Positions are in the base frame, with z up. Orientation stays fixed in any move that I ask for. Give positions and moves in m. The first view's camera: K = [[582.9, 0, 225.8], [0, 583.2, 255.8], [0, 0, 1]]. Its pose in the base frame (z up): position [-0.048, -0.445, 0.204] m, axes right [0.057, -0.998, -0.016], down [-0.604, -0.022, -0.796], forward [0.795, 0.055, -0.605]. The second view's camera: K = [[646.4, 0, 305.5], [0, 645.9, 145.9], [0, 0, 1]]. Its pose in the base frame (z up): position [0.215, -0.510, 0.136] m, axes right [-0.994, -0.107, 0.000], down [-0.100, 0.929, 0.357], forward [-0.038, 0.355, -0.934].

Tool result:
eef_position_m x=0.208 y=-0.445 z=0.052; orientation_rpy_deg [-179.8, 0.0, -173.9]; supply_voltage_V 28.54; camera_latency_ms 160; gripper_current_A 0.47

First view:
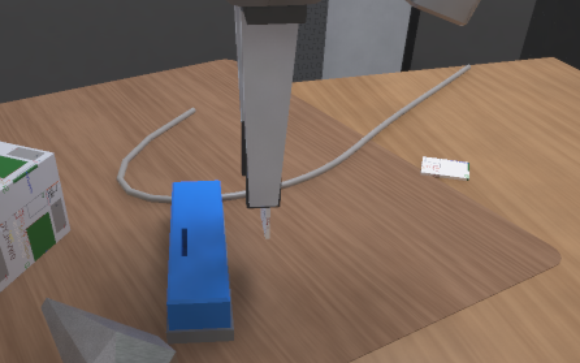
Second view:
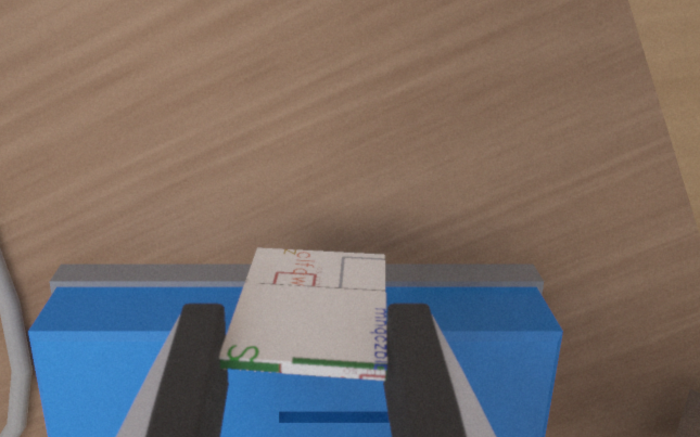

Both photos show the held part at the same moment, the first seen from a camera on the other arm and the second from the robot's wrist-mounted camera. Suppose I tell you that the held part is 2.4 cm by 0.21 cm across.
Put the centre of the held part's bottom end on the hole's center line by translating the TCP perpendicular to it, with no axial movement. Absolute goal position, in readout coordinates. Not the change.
x=0.200 y=-0.403 z=0.052
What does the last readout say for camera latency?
160 ms
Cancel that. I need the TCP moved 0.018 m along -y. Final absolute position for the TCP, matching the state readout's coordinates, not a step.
x=0.208 y=-0.463 z=0.052
